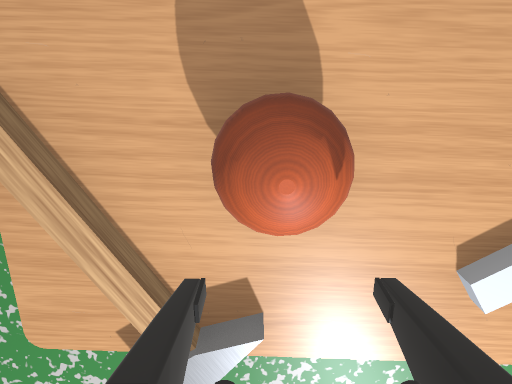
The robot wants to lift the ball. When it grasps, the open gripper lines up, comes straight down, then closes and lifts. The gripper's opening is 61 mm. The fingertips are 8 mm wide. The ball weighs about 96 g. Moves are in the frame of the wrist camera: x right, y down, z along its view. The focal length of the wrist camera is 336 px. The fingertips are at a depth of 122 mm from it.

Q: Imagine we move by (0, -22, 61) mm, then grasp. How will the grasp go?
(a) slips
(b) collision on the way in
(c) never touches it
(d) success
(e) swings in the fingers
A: a

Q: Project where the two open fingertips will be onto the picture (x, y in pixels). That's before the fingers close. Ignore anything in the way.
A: (222, 215) and (334, 214)

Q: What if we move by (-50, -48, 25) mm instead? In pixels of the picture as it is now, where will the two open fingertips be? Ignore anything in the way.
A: (100, 160) and (238, 159)

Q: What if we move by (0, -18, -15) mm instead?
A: (199, 243) and (389, 243)
